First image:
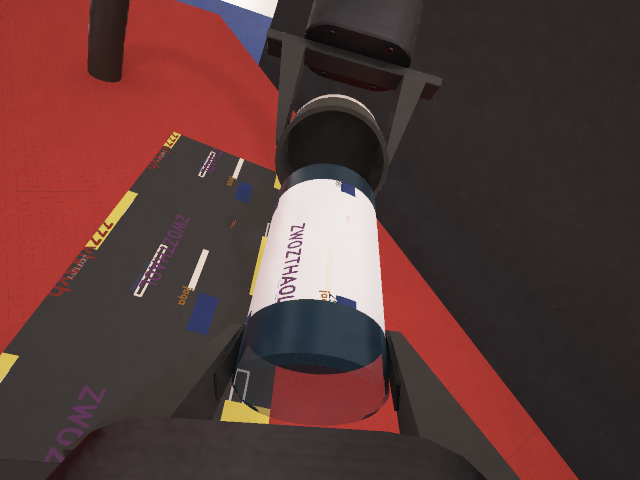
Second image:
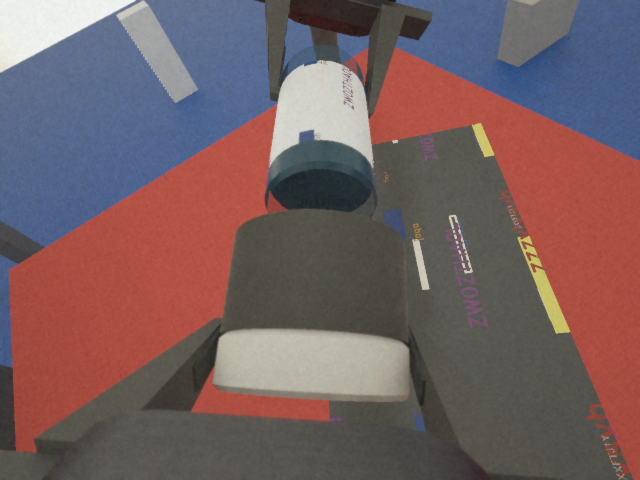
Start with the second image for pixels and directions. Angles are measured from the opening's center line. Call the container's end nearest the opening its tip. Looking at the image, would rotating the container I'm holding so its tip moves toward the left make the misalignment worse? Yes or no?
No
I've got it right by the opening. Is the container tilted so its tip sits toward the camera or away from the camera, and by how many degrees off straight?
Tip toward the camera, 15°
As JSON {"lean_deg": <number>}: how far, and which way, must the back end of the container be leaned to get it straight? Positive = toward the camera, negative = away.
{"lean_deg": 15}
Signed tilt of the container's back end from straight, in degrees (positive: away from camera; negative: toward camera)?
+15°
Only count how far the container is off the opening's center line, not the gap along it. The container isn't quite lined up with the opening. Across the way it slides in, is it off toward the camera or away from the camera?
away
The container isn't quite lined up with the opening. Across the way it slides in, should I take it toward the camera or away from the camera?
toward
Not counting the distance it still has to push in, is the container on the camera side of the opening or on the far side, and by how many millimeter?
On the far side, 12 mm.
